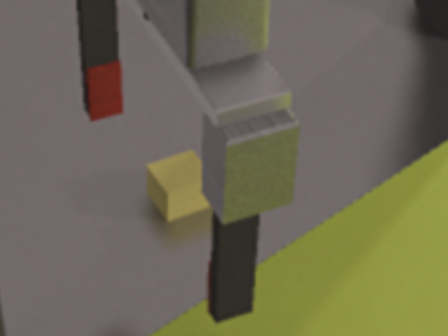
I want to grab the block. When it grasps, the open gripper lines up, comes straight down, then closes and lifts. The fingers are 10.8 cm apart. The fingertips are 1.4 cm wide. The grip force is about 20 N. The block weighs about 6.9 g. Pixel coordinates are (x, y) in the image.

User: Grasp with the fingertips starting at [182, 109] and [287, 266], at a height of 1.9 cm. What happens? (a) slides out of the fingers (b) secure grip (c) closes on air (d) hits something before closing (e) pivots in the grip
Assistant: c
